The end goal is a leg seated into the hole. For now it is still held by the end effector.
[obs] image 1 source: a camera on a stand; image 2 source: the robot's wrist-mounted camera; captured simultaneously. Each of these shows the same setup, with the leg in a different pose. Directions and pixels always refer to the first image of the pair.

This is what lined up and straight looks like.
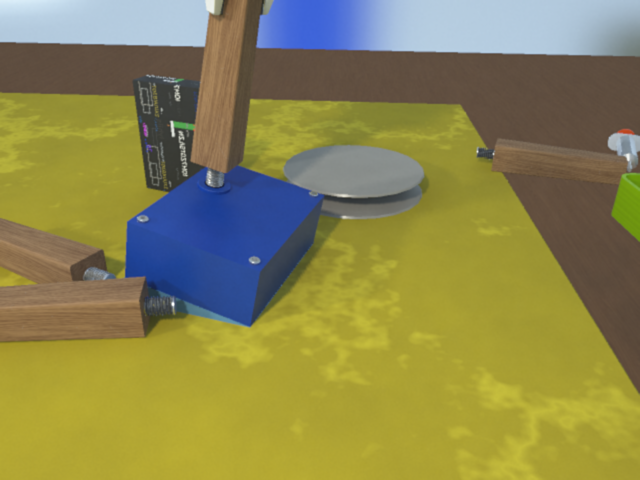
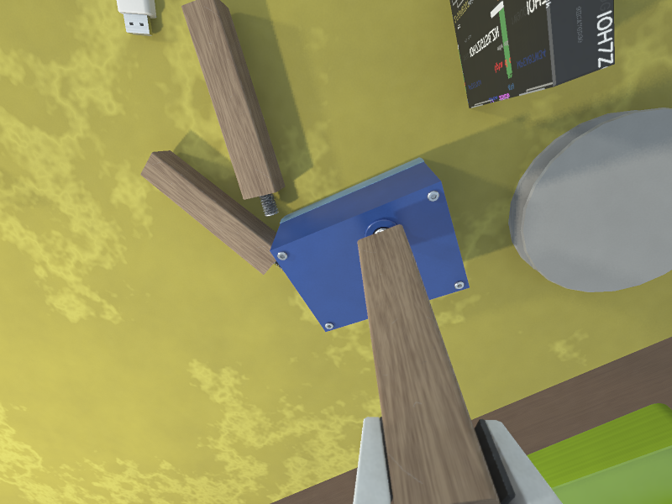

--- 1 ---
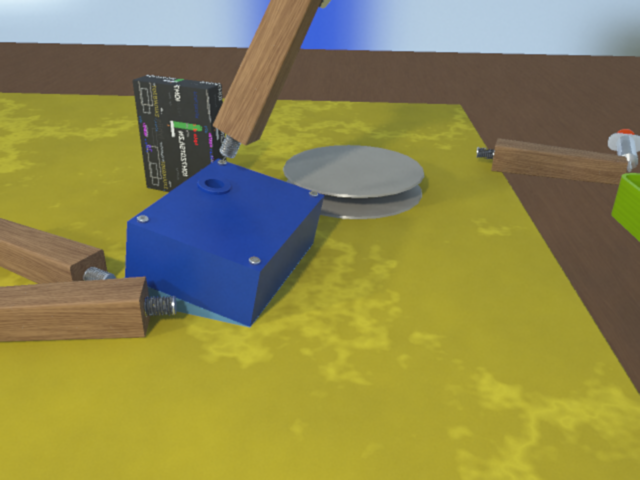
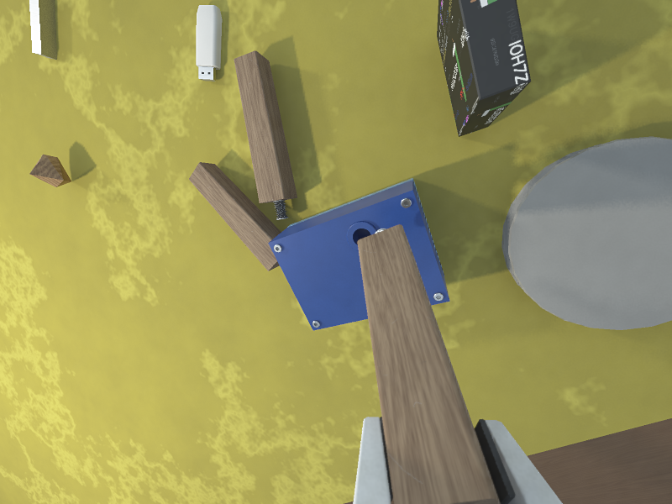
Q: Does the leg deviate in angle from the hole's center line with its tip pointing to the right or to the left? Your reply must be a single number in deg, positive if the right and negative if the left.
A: -16
